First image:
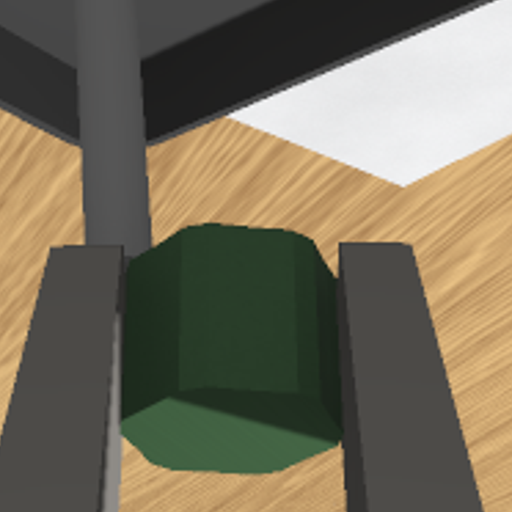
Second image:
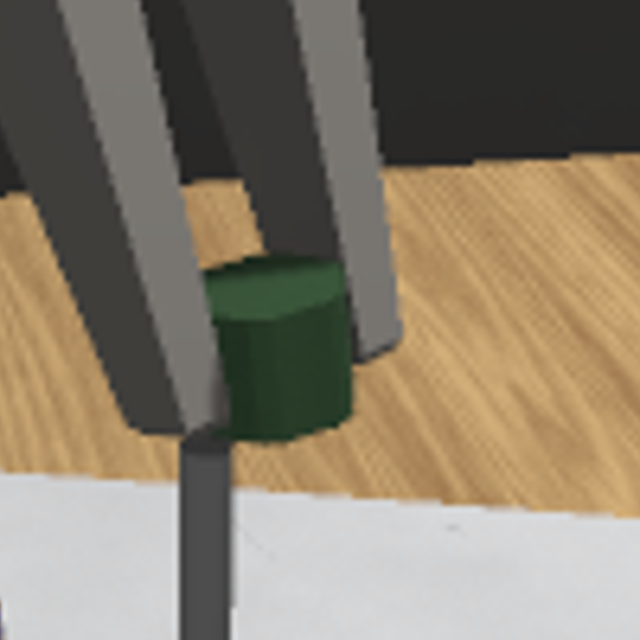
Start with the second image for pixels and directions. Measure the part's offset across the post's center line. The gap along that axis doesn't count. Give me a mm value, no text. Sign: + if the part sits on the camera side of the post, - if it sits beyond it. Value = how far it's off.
-6
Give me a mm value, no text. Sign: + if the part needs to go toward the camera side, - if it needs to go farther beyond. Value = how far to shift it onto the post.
6
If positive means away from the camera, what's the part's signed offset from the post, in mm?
+6 mm
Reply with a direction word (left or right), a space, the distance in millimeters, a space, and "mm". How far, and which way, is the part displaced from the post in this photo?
right 7 mm
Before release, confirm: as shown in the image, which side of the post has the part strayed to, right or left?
Right
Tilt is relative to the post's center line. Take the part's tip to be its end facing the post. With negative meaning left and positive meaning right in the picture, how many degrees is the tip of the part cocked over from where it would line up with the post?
8°
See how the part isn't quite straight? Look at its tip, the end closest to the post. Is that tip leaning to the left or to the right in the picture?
Right
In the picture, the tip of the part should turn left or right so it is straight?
left
